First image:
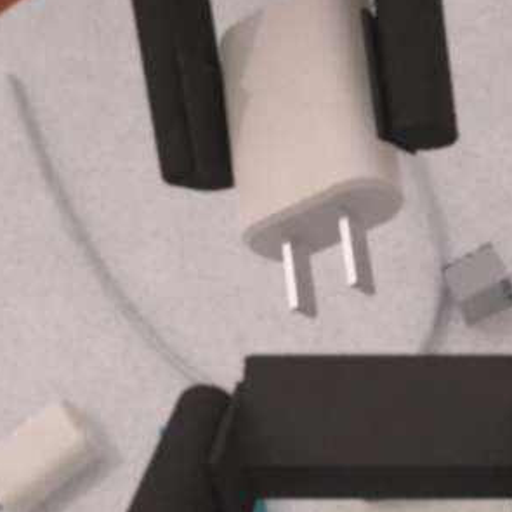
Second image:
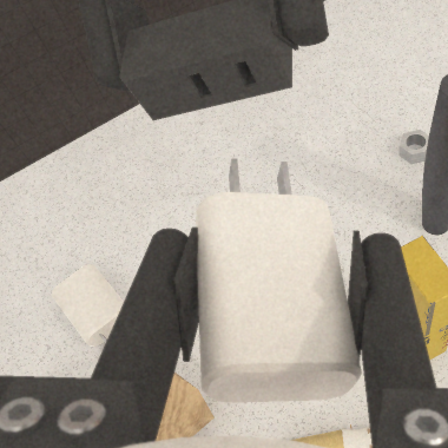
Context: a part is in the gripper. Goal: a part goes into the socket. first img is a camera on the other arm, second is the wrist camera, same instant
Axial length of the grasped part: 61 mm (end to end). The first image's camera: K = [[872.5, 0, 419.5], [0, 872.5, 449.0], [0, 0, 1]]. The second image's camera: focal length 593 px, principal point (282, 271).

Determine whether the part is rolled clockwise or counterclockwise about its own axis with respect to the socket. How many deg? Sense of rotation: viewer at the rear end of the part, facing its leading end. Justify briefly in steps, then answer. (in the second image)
Across its leading end, its midline runs from (229, 166) to (284, 169)
Matched to the socket, that would run from (231, 176) to (283, 159)
So it's rolled about 30° clockwise
Answer: clockwise, 30 degrees
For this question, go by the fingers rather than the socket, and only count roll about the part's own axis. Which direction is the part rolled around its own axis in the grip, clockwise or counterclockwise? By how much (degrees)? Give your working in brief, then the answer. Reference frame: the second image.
Across its leading end, its midline runs from (229, 166) to (284, 169)
Square in the fingers, that would run from (229, 170) to (285, 165)
So it's rolled about 11° clockwise
Answer: clockwise, 11 degrees
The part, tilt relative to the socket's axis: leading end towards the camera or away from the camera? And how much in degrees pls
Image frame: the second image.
away, 8 degrees
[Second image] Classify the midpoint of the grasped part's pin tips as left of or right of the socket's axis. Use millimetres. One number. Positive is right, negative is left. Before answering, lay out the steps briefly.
Leading end at (257, 168), socket at (222, 80)
Gap along the axis ≈ 19.9 mm
Pushed straight in, it lands at (259, 108)
Its miss has a component of 38.4 px right
Scale that way ≈ 3.8 px/mm
Offset = 38.4 / 3.8 = 10.1 mm
Answer: 10.1
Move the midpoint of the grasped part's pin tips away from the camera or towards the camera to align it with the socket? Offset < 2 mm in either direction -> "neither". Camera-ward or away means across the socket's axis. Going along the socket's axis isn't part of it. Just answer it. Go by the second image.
towards
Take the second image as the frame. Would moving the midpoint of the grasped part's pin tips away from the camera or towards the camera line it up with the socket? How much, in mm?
towards, 9.4 mm
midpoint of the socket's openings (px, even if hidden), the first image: (355, 374)
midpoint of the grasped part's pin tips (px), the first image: (333, 303)
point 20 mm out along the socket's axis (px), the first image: (358, 264)
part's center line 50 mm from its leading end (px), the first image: (300, 68)
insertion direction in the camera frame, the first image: [0.00, 0.94, -0.34]
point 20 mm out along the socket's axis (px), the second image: (218, 141)
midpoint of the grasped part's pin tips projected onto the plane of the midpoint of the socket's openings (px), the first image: (329, 405)
